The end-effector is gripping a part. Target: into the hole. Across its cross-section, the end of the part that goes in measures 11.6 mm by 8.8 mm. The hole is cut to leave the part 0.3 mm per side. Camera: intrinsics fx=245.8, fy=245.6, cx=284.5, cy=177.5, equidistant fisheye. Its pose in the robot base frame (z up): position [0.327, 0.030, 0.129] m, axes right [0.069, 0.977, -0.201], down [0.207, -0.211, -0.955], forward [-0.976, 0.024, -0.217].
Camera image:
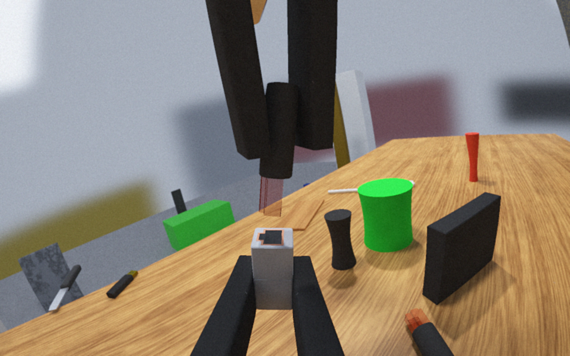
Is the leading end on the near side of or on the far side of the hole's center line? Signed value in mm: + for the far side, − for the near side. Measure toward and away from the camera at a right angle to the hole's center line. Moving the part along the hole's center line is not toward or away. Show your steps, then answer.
Leading end at [272, 211], hole at [273, 236]
Gap along the axis ≈ 10.4 mm
Pushed straight in, it lands at [273, 234]
Its miss has a component of 2.5 px to the far side
Scale that way ≈ 1.13 px/mm
Offset = 2.5 / 1.13 = 2.2 mm
Final answer: 2.2
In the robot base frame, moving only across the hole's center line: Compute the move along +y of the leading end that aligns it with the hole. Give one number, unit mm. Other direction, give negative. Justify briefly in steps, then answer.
Move right ≈ -0.2 mm, along [0.01, 0.98, -0.19]
Move to the far side ≈ -2.2 mm, along [-1.00, 0.02, 0.05]
y: -0.2 × 0.98 + -2.2 × 0.02 = -0.2 mm
Final answer: -0.2
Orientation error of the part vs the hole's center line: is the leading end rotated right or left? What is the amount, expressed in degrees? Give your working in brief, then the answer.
Leading end at [272, 211]
50 mm back along its center line: [282, 86]
If it were straight, that would be at [271, 84]
The difference has a component of 11.6 px right
At about 2.65 px/mm, that's 11.6 / 2.65 = 4.4 mm
Its rear end leans asin(4.4 / 50) = 5° that way, so its leading end points left
Final answer: 5° left
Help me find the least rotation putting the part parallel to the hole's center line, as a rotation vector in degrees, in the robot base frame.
[5, 4, -1]
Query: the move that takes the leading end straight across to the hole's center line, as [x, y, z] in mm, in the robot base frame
[2.2, -0.3, -0.1]
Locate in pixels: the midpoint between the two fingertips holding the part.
[282, 149]
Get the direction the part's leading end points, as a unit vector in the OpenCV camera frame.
[-0.08, 0.98, 0.18]
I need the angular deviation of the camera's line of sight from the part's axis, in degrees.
72
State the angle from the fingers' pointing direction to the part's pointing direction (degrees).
10
